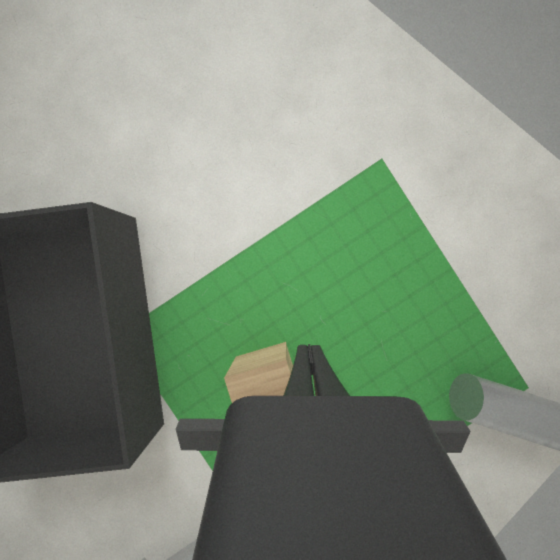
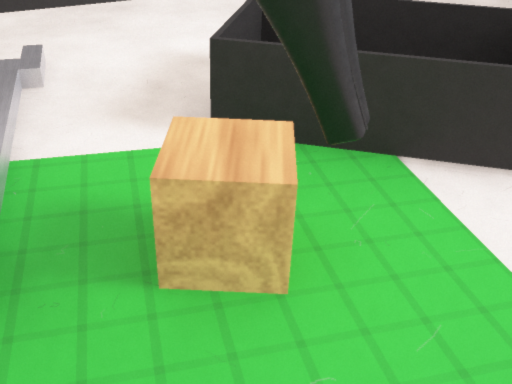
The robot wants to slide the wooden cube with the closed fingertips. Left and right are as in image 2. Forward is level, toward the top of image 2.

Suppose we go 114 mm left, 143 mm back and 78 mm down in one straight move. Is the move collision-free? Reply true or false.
false
